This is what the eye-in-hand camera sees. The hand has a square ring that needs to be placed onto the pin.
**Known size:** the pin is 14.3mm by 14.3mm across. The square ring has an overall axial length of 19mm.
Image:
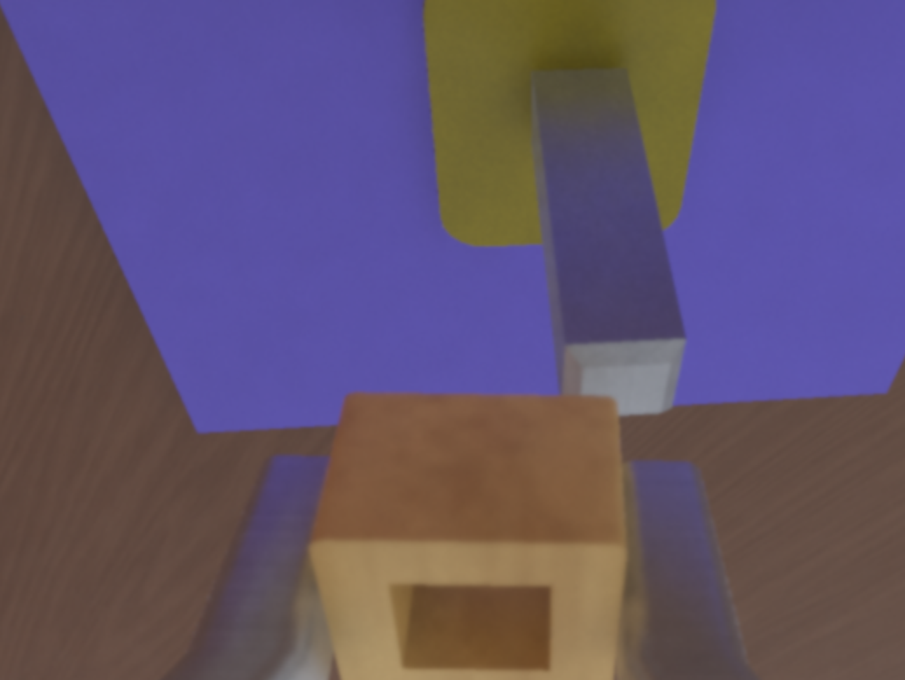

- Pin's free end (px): (623, 391)
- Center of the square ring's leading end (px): (484, 480)
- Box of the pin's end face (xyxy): [579, 363, 670, 417]
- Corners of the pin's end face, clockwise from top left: (583, 368), (670, 363), (660, 412), (579, 417)
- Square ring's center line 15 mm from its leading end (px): (476, 597)
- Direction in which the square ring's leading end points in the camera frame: [0.00, -0.66, 0.76]
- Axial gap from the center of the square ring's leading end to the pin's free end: 11.1 mm
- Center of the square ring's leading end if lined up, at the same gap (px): (636, 471)
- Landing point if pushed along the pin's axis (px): (480, 398)
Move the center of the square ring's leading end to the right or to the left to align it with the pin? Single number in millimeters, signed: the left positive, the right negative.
-17.1
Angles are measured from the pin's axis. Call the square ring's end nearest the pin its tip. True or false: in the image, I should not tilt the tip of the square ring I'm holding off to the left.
False
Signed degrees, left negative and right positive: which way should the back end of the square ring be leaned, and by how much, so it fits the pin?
+5°
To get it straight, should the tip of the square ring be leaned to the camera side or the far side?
Lean it 10° to the camera side.
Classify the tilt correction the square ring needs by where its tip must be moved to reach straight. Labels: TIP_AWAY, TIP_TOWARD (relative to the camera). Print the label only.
TIP_TOWARD
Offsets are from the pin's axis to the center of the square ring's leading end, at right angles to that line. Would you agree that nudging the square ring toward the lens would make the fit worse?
Yes
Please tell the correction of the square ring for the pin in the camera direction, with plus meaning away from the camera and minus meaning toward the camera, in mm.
+1.6 mm
